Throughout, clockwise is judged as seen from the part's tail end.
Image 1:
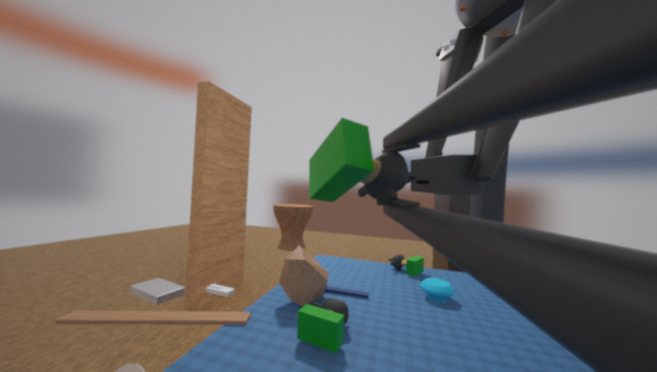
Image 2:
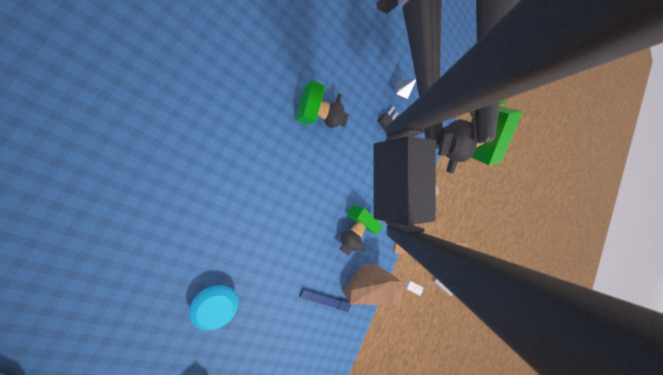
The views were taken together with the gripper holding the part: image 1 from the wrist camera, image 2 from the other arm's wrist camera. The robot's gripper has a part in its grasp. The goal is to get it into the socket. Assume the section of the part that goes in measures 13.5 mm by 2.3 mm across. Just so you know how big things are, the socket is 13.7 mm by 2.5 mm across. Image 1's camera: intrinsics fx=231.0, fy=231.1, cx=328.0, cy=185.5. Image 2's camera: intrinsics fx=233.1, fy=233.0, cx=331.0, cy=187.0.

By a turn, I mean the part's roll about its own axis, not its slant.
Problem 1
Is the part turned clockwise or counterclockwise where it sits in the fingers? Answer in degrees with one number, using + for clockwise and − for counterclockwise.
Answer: -26.5
